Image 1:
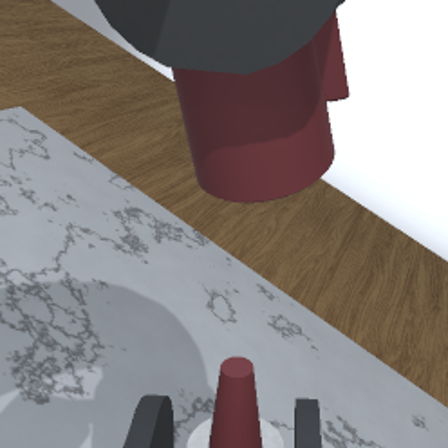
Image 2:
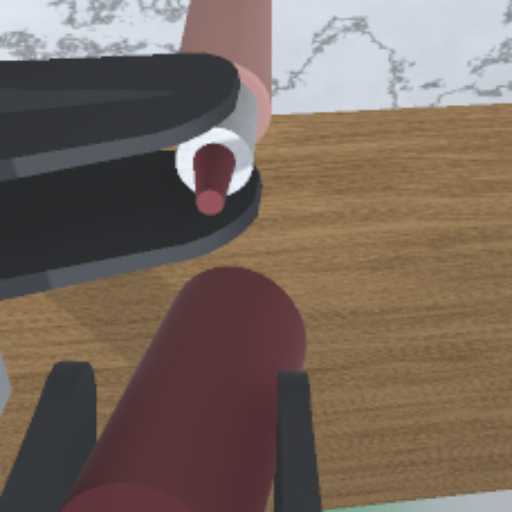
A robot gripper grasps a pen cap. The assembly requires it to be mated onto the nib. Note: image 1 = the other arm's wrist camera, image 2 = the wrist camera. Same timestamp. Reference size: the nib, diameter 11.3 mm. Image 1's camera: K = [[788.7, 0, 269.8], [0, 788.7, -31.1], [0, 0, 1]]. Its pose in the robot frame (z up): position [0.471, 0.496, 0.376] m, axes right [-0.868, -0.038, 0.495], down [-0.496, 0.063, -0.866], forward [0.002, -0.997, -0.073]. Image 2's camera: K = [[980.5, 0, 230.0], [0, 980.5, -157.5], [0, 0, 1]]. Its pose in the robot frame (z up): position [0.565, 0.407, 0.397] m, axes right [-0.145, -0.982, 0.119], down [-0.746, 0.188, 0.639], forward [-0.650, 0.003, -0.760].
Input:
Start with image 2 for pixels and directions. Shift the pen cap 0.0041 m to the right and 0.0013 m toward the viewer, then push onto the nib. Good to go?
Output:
Not yet. That move goes the wrong way. Tilt the pen cap's back end 11° to the right and 8° away from the viewer, pivoting on its leading end. Move the pen cap 0.0041 m to the left and 0.0013 m toward the viewer. Then slide it straight on.
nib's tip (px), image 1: (236, 366)
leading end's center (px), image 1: (265, 163)
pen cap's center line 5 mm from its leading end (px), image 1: (257, 120)
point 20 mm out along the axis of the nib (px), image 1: (240, 181)
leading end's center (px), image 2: (237, 333)
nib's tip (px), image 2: (210, 202)
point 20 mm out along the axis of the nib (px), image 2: (198, 315)
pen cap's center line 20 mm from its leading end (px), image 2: (184, 466)
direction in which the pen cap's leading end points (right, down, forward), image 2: [0.23, -0.06, 0.97]
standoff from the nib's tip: 0.0205 m
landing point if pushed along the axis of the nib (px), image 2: (242, 215)
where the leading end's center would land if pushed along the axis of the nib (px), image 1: (261, 346)
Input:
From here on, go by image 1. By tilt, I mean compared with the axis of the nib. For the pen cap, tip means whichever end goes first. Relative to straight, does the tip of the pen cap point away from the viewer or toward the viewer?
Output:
away
